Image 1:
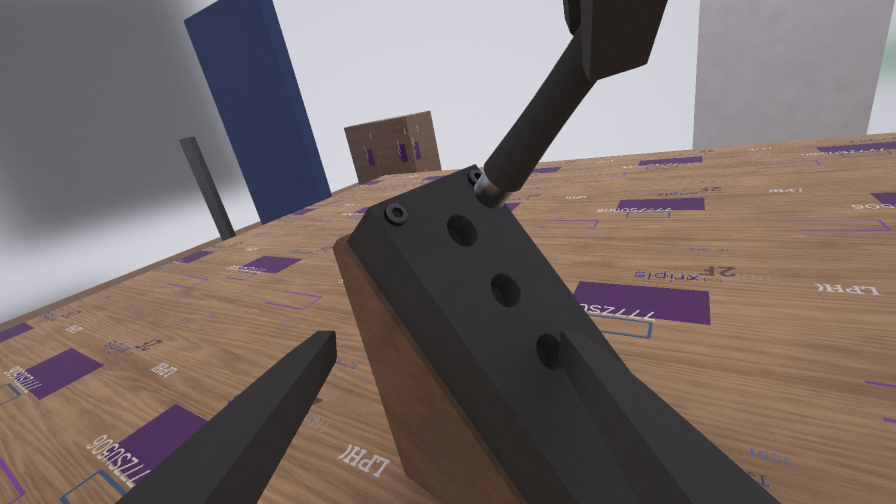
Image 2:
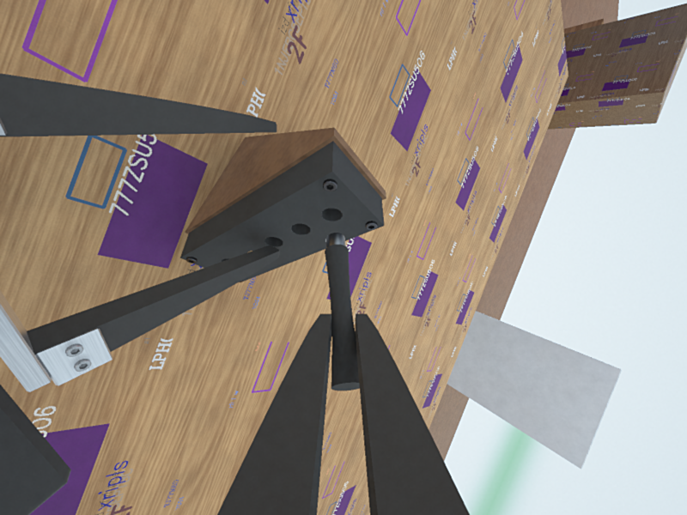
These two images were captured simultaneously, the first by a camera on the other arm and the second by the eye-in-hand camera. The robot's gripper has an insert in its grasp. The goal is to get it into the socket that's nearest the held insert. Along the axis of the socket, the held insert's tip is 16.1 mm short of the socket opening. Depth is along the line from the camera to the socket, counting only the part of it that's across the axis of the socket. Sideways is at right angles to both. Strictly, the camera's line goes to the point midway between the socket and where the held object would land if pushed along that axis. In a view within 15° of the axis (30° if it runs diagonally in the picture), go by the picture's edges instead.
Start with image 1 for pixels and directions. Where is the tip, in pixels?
(488, 195)
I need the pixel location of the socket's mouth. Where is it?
(462, 230)
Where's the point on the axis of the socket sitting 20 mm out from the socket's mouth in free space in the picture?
(500, 195)
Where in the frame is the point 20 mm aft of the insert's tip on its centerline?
(526, 142)
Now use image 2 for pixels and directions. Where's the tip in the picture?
(335, 238)
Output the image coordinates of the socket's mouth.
(331, 215)
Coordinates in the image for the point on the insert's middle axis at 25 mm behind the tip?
(338, 279)
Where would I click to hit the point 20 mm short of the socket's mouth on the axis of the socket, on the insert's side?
(330, 246)
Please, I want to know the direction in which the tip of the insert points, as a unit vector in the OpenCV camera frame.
[-0.08, -0.79, 0.61]
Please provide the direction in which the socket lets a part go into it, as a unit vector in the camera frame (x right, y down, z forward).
[0.00, -0.86, 0.51]
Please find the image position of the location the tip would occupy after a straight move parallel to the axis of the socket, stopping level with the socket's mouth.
(335, 214)
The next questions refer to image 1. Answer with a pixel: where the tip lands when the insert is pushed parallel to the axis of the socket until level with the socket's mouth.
(459, 223)
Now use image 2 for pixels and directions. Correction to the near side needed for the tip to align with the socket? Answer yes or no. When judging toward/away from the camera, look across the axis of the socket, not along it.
No
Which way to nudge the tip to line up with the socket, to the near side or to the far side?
Far side
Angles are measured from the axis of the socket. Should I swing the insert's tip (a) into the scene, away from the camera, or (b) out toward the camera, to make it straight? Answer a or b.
b
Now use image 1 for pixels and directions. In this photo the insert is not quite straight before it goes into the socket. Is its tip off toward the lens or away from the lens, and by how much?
Away from the lens, 2°
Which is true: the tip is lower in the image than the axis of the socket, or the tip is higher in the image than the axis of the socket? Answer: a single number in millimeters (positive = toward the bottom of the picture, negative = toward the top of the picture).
-2
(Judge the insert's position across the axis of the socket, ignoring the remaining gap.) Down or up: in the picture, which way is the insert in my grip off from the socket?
up
